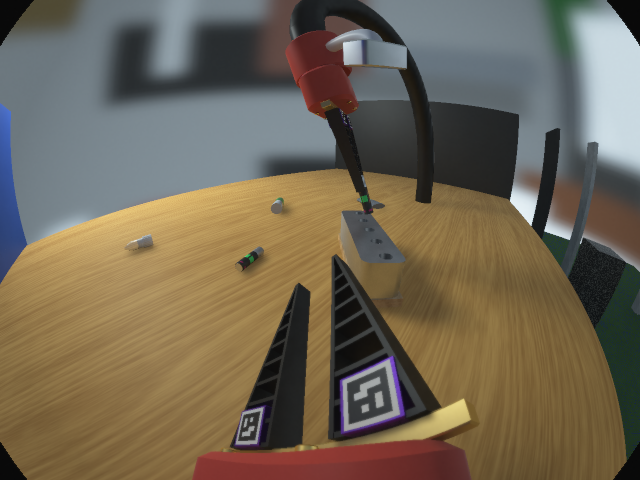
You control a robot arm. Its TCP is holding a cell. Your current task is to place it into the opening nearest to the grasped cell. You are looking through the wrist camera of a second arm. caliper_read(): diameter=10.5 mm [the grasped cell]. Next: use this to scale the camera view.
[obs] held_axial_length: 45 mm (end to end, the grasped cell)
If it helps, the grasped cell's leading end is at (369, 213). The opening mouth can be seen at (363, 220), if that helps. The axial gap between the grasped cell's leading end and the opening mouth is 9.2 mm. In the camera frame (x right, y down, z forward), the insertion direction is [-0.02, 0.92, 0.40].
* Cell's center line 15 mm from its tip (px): (365, 200)
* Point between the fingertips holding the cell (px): (361, 190)
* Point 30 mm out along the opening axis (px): (365, 194)
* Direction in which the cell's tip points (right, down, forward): [0.30, 0.92, 0.26]
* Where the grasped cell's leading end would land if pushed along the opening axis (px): (368, 221)
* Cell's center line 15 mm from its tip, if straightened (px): (370, 200)
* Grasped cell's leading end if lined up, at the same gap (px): (364, 212)

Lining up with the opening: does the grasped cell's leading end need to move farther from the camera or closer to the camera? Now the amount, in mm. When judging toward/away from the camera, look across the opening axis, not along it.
Unclear from this view: probably between 7 mm closer and 10 mm farther. I'd look again from closer, or from another side.

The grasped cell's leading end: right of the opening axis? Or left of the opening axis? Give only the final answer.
Right

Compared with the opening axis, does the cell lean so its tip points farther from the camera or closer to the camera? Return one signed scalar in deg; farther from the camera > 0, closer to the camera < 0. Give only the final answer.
-4

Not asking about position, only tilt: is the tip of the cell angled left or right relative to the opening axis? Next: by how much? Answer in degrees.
20 deg right

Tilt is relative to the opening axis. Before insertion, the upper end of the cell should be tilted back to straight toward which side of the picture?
Right
